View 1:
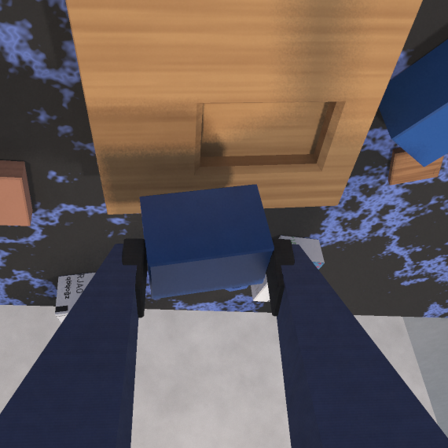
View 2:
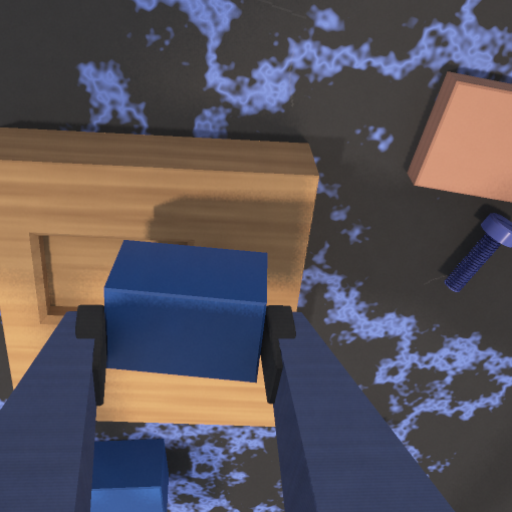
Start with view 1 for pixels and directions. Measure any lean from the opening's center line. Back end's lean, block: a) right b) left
a
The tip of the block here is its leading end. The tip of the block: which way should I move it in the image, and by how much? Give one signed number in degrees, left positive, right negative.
-5°
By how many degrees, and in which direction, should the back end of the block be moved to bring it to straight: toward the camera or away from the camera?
4°, toward the camera
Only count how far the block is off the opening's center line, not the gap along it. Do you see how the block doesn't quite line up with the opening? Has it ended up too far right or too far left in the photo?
It's ended up too far left.
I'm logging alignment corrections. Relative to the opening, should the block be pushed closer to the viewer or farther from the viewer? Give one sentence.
It should be pushed closer to the viewer.
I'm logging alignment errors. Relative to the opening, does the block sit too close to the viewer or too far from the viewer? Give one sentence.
It sits too far from the viewer.
